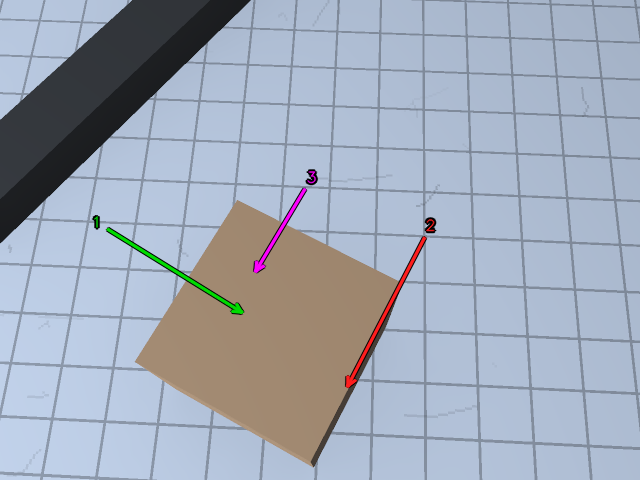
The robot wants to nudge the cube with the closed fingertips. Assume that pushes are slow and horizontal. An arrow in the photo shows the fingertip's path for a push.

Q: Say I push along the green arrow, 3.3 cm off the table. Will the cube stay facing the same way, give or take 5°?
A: Yes.
